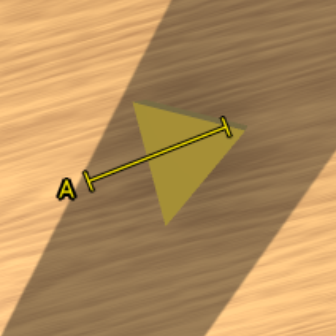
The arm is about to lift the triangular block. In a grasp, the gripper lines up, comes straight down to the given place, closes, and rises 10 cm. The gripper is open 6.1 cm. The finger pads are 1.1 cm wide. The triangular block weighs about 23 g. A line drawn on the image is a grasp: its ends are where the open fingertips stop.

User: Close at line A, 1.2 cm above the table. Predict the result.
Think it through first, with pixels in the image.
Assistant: Open fingertips: (88, 181) and (226, 126)
Way in: a finger hits the triangular block at (222, 124).
Answer: A finger hits the triangular block on the way in.
